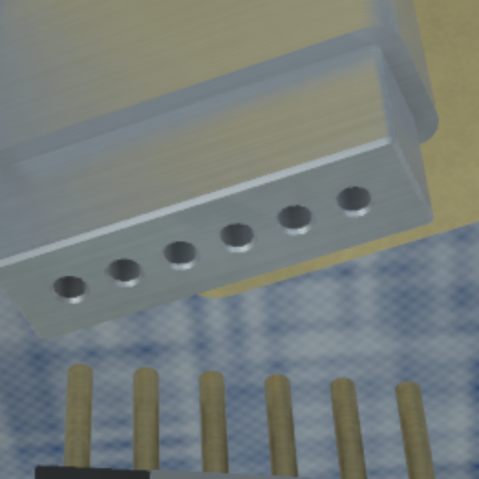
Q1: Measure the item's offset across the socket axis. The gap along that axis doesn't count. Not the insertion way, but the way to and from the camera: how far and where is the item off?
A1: 2.1 mm too far from the camera
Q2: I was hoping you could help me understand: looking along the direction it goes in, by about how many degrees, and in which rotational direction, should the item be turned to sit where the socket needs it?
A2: 28.5° counterclockwise
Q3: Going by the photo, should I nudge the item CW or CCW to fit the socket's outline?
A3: Nudge it 28.5° CCW.
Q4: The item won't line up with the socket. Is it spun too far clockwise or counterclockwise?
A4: It's spun 28.5° too far clockwise.
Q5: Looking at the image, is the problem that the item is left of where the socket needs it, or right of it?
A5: It's right of it.
